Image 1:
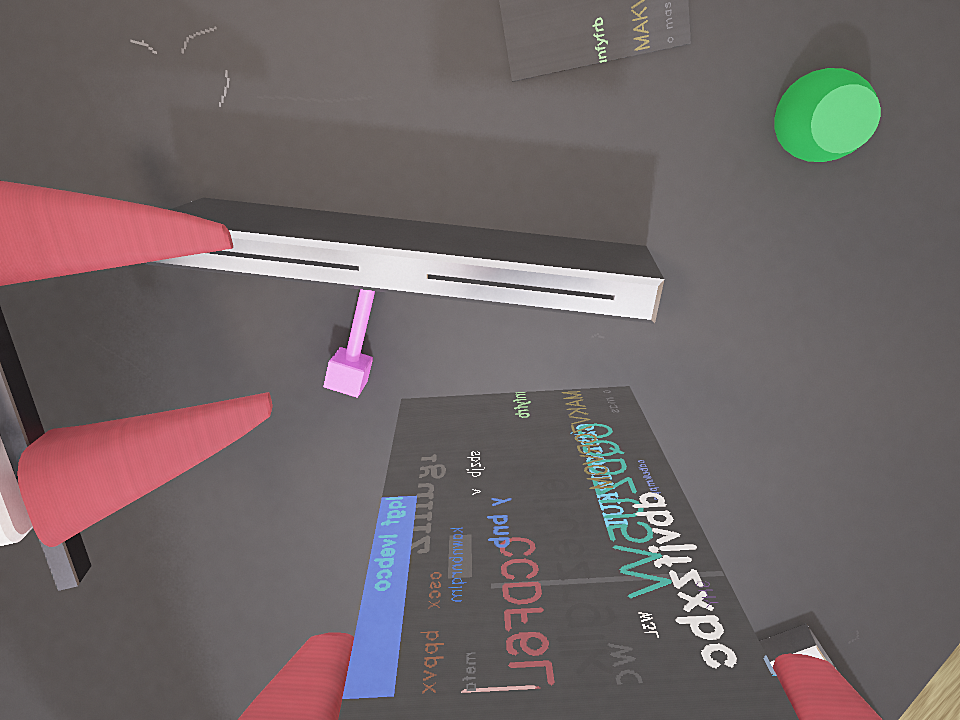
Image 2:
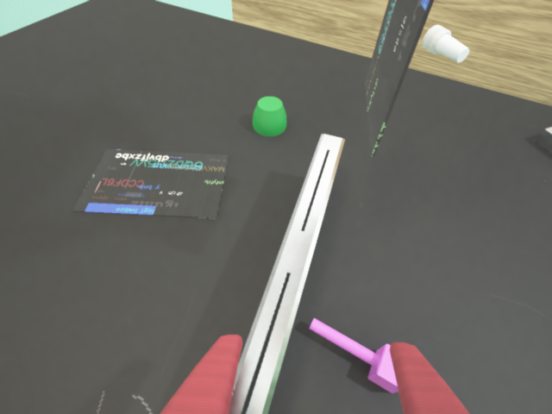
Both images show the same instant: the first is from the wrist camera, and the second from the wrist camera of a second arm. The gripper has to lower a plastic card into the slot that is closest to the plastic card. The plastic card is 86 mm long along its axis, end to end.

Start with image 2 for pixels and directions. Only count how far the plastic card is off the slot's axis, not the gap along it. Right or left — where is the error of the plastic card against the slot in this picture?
Right
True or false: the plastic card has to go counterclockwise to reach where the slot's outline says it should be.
False.
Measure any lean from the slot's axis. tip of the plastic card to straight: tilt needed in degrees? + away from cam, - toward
+7°
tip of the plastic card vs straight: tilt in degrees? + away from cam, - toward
-7°
